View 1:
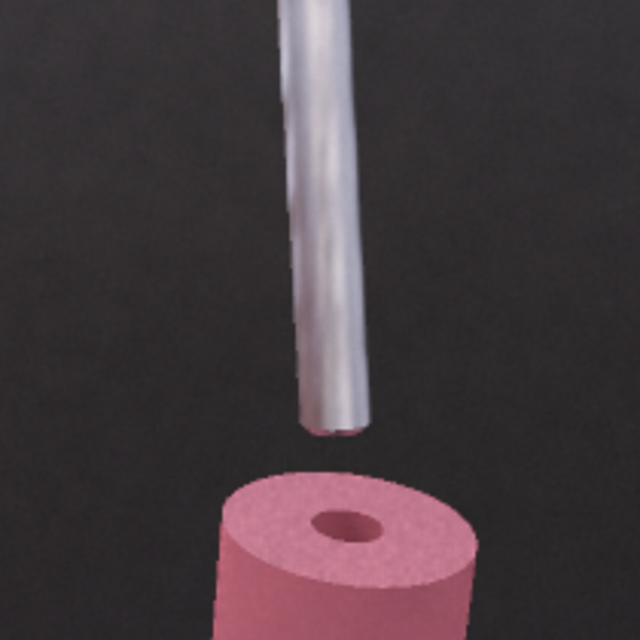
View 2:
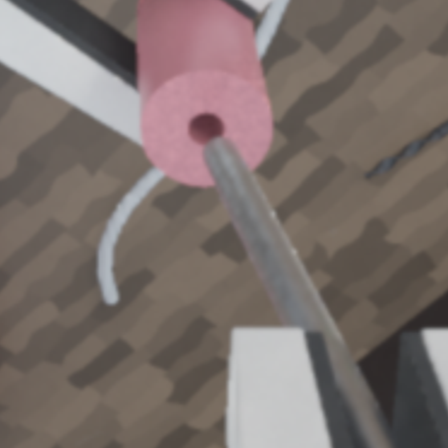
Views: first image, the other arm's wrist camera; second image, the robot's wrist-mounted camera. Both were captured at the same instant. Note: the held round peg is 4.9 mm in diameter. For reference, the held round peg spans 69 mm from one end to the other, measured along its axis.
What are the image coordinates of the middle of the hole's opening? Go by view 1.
(347, 526)
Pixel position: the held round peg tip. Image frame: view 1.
(336, 429)
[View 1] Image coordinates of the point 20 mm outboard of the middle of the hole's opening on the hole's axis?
(374, 261)
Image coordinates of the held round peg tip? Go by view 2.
(218, 151)
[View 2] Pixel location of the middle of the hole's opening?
(206, 129)
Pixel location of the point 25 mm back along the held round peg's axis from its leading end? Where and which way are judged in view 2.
(277, 264)
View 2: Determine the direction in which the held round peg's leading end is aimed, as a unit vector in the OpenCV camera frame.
[-0.14, -0.37, 0.92]
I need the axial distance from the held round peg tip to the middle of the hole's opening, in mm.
7
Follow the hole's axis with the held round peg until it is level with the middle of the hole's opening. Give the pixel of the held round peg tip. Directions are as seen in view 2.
(215, 123)
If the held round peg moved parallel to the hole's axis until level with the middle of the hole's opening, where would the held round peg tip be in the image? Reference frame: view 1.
(326, 522)
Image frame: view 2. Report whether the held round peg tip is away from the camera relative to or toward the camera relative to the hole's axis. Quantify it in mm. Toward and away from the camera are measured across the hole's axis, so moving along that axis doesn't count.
1 mm toward
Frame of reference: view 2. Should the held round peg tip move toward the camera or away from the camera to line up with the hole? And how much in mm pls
1 mm away
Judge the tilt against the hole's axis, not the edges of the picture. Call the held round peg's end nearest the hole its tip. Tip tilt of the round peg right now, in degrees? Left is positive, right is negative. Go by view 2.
+11.2°
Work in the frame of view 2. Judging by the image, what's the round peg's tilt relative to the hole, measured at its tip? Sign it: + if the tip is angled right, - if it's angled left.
-11.2°
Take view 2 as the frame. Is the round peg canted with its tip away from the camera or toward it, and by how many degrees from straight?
Tip toward the camera, 2.4°
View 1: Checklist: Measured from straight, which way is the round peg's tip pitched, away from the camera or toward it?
The tip is pitched 8.0° toward the camera.
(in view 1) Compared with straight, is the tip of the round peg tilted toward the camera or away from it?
The tip is tilted 8.0° toward the camera.
